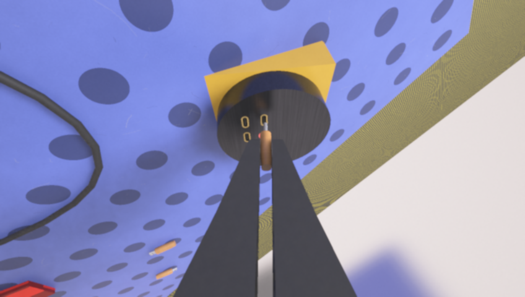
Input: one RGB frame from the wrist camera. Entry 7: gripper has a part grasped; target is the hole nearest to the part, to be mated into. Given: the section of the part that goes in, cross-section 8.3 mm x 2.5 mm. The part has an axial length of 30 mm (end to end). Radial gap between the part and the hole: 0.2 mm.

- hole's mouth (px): (264, 120)
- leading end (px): (265, 126)
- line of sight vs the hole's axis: 46.3 degrees
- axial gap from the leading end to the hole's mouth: 0.28 cm
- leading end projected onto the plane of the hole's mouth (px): (264, 123)
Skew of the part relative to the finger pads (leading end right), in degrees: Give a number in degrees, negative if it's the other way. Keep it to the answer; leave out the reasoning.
-1.7
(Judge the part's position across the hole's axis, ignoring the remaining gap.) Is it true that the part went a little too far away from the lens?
Yes
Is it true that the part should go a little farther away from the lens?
No
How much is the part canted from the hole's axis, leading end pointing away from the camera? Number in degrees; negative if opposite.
-4.7
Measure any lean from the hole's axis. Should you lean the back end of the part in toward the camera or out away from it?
toward
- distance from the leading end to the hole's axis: 0.27 cm
